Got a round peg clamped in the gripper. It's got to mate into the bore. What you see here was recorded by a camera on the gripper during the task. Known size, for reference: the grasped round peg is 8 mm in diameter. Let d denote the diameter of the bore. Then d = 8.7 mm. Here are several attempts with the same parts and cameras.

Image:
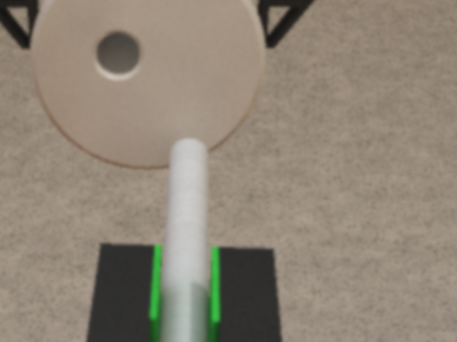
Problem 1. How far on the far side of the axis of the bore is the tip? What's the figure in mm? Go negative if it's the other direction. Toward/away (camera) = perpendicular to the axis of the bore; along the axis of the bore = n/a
21

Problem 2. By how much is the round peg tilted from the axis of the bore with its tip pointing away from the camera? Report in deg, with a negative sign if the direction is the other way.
-8

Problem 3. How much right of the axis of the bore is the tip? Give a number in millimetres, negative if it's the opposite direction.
14
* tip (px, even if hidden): (189, 153)
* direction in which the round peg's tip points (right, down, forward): [0.07, -0.61, 0.79]

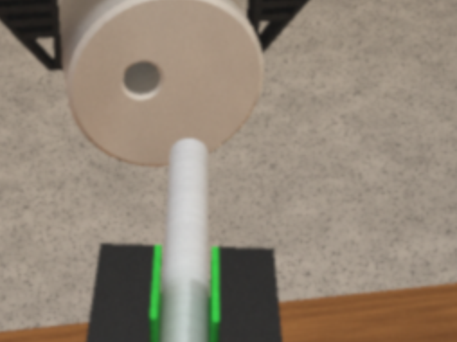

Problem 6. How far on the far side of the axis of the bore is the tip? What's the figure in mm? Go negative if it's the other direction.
2

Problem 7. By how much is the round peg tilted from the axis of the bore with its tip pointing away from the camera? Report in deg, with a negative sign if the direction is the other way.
4

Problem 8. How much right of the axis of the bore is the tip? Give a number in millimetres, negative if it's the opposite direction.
5
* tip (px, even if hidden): (189, 153)
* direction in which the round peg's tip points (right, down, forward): [0.07, -0.61, 0.79]
